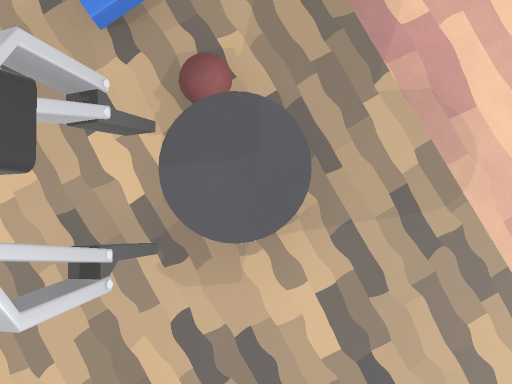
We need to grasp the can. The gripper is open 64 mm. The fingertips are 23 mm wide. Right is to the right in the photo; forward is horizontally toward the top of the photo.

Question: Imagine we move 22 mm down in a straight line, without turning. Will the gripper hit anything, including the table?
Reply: Yes.
